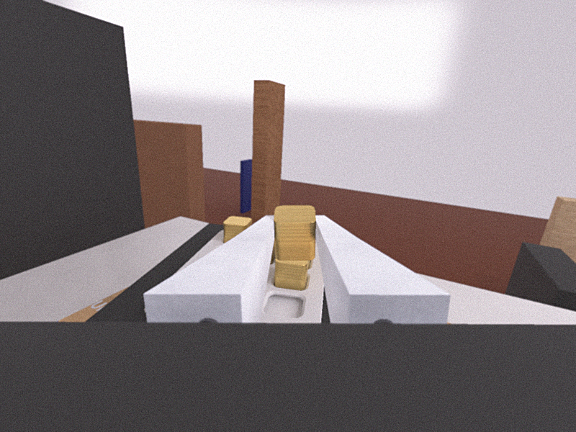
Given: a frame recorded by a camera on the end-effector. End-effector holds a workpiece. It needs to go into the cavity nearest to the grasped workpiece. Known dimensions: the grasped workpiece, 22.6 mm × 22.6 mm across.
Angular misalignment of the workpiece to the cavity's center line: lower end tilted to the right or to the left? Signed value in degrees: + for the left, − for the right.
-4

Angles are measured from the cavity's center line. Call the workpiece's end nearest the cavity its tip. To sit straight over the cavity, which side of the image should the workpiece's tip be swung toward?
Left

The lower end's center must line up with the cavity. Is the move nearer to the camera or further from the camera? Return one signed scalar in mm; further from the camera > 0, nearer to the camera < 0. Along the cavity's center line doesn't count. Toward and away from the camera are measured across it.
4.4

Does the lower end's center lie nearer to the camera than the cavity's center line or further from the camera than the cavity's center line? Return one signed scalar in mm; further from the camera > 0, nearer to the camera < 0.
-4.4

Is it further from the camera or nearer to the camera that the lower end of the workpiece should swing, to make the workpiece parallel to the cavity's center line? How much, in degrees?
Nearer, 7 degrees

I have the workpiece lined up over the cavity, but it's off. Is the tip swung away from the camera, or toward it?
Away from the camera.

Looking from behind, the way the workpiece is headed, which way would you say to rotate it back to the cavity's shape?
Clockwise.

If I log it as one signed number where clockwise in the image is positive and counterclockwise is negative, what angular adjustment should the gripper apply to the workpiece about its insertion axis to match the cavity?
8°
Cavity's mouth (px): (284, 303)
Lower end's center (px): (295, 249)
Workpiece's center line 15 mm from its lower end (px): (294, 227)
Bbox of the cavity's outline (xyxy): [261, 291, 304, 317]
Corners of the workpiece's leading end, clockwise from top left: (277, 240), (313, 240), (315, 260), (274, 260)
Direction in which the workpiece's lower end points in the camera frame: [0.02, 0.90, 0.43]

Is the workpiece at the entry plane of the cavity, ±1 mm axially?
No
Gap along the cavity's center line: 40.4 mm
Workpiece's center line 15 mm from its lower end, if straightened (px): (296, 226)
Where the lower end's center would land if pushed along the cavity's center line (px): (291, 308)
